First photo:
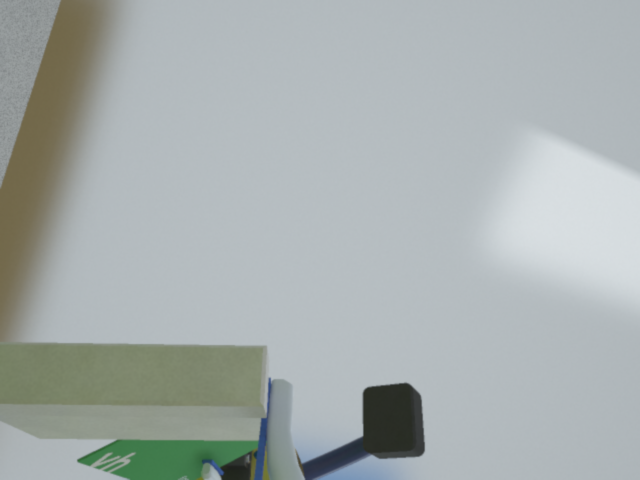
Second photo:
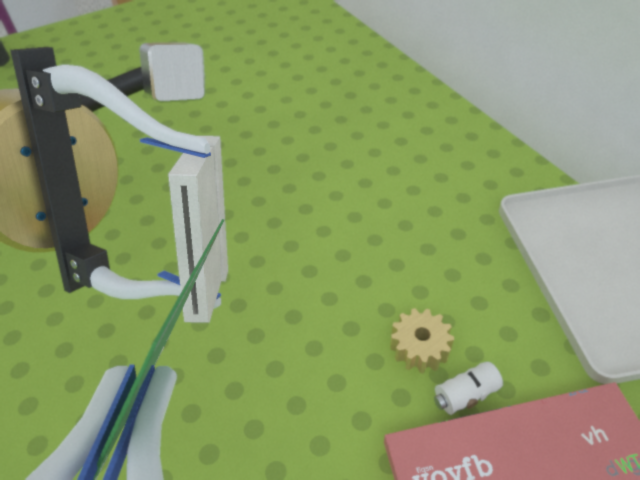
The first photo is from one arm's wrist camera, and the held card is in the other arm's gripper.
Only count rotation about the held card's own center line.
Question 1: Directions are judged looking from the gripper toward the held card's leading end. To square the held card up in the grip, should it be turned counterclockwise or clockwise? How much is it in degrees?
Counterclockwise, 26°
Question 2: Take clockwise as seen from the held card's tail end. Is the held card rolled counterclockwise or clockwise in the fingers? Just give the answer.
Clockwise
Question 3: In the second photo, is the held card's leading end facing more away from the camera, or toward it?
Away
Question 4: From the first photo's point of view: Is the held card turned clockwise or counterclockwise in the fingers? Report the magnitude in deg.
Counterclockwise, 26°
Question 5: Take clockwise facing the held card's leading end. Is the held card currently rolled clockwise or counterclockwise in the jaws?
Counterclockwise
